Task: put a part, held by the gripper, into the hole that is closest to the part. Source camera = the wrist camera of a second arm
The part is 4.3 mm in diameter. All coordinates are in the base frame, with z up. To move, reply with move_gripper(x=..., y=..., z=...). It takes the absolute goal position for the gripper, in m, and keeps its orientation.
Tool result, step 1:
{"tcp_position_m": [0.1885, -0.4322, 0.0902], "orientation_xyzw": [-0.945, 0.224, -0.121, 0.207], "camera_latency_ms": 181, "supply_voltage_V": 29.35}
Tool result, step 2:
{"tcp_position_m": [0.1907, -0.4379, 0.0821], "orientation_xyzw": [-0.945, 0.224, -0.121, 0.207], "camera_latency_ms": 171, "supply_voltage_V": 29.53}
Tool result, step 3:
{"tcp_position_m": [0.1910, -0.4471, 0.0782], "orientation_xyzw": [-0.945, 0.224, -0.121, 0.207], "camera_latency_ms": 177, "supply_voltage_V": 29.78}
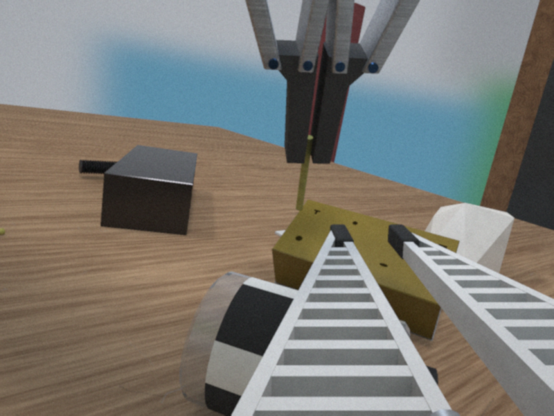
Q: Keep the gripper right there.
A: move_gripper(x=0.1910, y=-0.4471, z=0.0782)
